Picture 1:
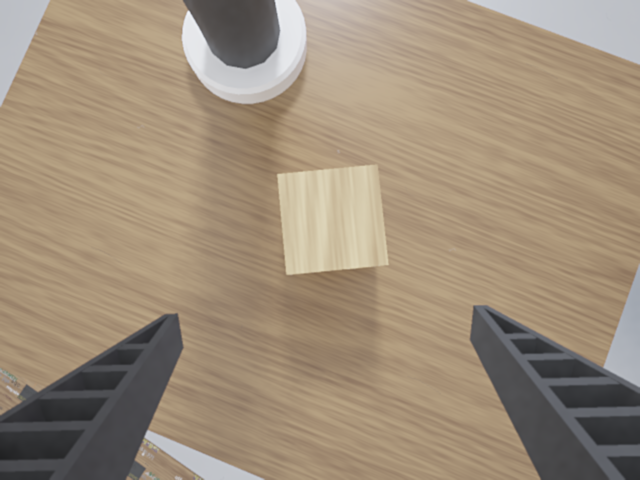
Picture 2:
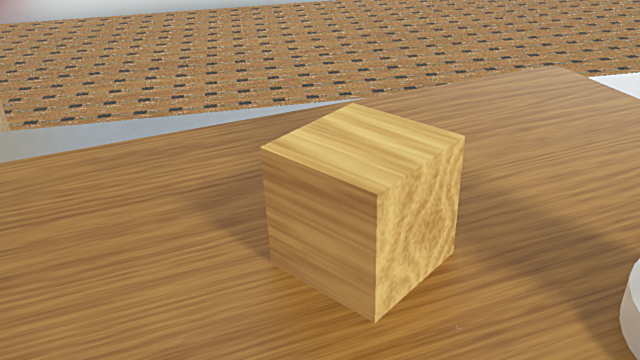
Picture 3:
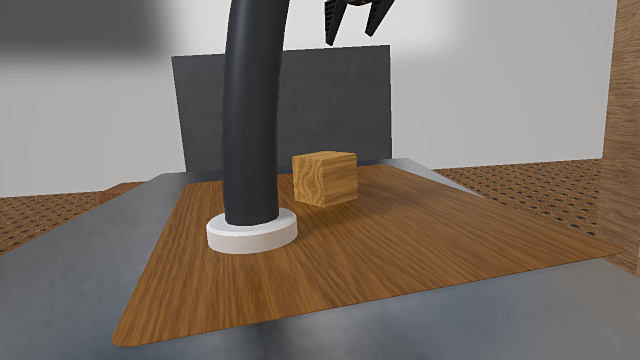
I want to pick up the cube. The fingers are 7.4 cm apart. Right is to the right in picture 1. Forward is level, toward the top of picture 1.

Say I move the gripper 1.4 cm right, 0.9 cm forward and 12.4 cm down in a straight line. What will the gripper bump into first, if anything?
Nothing
